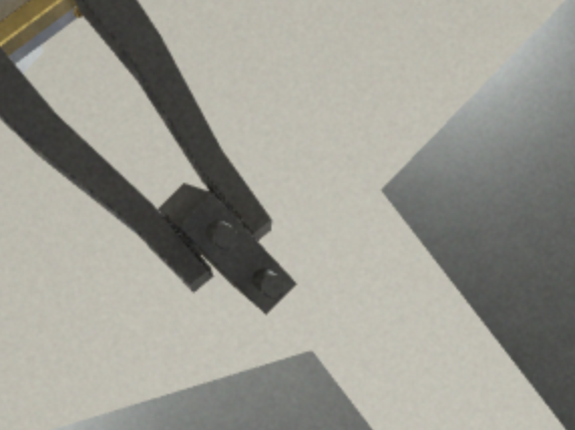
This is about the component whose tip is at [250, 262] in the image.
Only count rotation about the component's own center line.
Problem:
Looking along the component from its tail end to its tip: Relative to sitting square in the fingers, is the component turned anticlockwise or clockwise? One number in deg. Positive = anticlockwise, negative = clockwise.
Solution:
-7

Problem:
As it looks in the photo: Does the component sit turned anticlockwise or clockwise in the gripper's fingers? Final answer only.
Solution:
anticlockwise

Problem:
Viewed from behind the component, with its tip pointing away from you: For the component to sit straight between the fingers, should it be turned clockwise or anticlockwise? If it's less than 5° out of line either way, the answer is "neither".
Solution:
anticlockwise

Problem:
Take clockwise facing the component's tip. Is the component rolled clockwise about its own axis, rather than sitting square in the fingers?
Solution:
no
